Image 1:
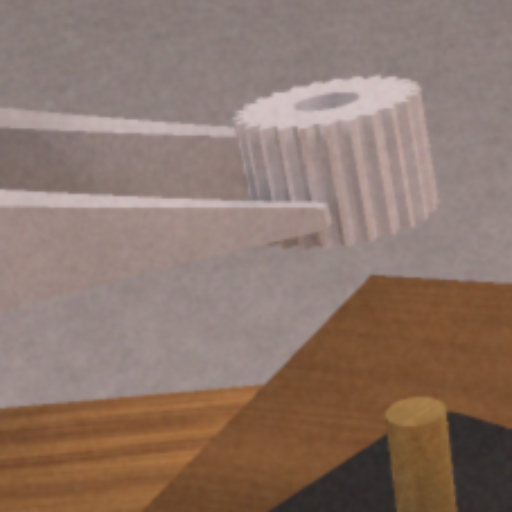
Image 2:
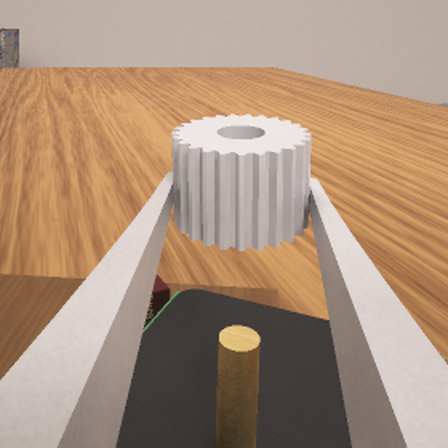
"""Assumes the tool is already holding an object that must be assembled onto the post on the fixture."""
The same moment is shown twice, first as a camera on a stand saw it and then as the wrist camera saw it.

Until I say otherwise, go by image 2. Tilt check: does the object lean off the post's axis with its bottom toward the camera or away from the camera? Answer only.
away

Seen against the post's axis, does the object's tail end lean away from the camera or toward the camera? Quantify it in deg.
4 deg toward

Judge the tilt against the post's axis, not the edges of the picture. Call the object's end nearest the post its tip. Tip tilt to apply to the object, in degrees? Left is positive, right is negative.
+2°

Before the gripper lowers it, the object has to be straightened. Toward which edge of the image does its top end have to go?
Right

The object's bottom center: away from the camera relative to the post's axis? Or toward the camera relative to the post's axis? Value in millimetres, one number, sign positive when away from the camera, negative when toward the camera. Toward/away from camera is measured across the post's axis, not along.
-10.0

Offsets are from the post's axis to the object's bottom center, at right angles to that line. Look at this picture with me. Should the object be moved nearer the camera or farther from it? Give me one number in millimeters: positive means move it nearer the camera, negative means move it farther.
-10.0 mm
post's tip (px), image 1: (415,411)
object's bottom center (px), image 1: (347,216)
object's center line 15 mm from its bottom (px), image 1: (333,141)
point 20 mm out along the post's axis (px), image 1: (404,318)
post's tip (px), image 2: (239,338)
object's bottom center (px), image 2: (240,216)
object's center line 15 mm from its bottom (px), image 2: (240,161)
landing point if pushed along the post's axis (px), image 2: (235,361)
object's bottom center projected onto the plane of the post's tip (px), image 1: (370,404)
